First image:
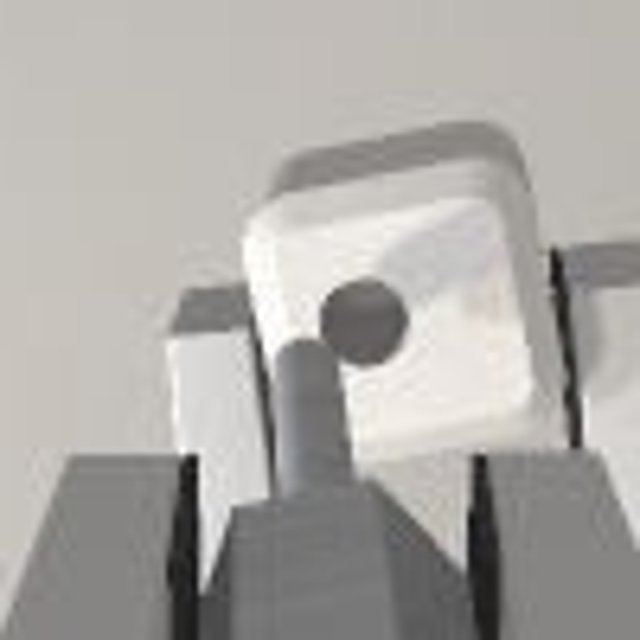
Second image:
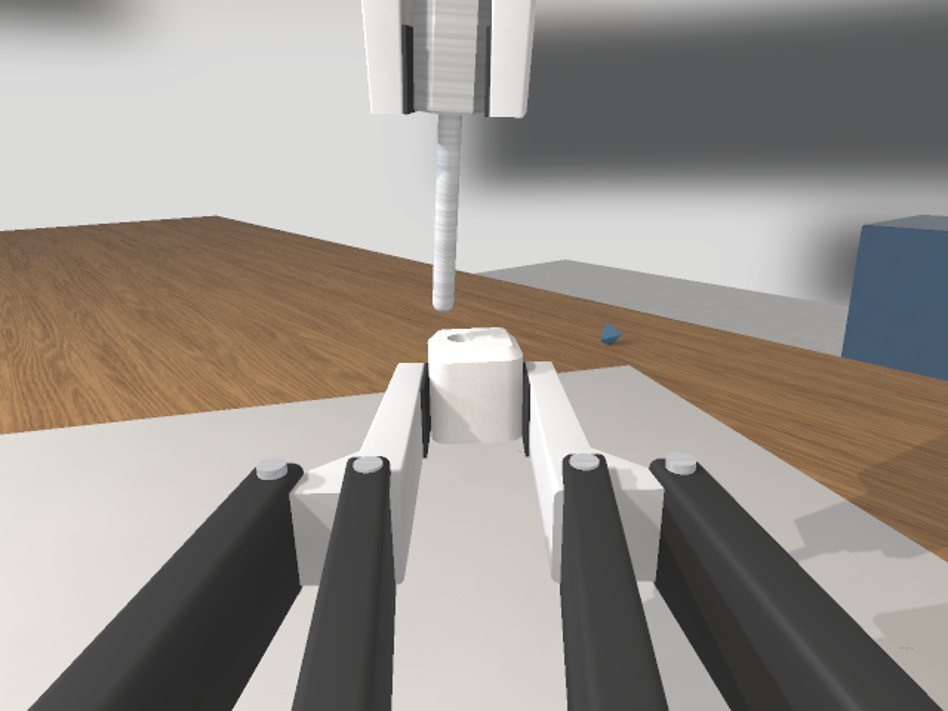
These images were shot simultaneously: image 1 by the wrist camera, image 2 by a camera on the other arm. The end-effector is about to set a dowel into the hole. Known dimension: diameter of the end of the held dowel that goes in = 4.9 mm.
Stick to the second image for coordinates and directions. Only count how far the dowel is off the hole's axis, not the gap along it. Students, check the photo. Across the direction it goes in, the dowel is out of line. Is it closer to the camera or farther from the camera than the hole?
Closer

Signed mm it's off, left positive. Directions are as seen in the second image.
4 mm

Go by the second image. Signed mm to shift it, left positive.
-4 mm

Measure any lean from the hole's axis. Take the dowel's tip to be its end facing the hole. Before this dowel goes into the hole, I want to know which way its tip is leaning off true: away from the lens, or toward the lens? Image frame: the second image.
Away from the lens

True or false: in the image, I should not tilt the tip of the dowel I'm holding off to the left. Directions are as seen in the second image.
True

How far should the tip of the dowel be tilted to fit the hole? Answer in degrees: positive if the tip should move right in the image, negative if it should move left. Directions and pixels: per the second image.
+4°
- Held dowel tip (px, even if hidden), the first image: [305, 361]
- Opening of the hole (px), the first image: [363, 323]
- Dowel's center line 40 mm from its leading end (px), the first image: [326, 580]
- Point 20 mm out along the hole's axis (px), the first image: [354, 387]
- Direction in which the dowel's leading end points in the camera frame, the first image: [-0.06, -0.34, 0.94]
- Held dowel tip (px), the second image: [442, 311]
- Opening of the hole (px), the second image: [461, 337]
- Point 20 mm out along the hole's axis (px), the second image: [459, 252]
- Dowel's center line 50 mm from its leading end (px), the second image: [451, 74]
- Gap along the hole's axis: 7 mm
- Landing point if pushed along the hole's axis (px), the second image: [443, 339]
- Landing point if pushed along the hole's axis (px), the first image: [309, 341]
